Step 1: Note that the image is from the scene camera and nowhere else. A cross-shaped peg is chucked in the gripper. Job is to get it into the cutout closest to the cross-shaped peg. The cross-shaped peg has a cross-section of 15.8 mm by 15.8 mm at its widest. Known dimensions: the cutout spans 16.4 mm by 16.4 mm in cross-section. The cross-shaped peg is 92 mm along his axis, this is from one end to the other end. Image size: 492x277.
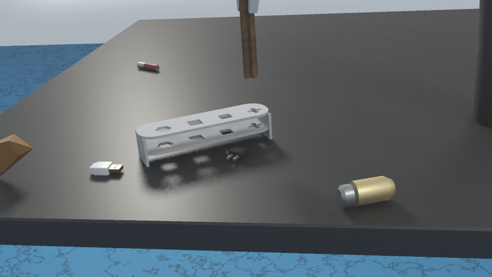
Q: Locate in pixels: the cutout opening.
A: (254, 110)

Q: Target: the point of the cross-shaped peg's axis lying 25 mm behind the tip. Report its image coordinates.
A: (249, 55)

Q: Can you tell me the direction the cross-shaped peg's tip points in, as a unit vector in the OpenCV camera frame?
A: [0.06, 0.92, 0.38]

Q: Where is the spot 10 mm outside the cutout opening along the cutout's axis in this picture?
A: (253, 102)

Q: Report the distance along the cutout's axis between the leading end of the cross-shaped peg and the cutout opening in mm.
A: 40.2 mm

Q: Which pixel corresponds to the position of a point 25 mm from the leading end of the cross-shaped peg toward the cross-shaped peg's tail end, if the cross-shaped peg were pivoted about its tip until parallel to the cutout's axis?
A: (249, 55)

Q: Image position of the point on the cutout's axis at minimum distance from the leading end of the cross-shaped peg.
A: (252, 76)

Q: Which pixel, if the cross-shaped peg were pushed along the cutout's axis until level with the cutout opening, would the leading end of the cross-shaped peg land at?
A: (253, 110)
